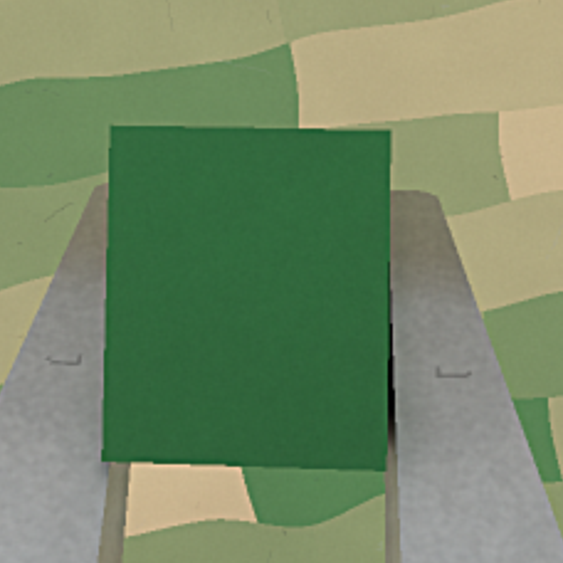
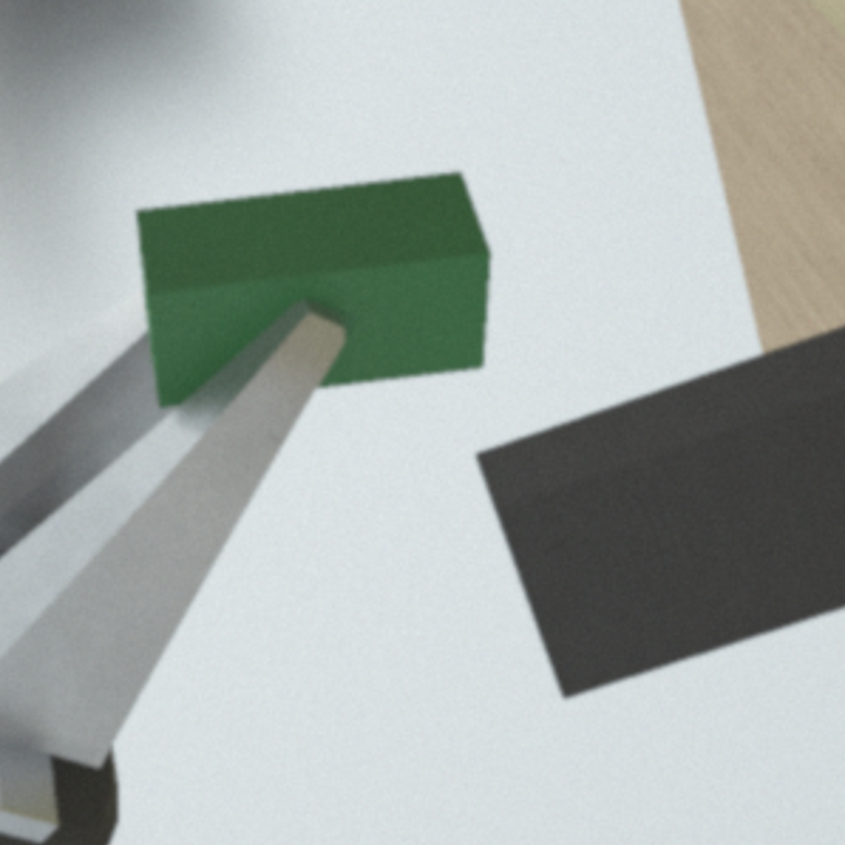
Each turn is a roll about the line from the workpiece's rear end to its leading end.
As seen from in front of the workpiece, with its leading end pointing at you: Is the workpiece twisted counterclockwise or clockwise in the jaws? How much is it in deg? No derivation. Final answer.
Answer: clockwise, 2 degrees
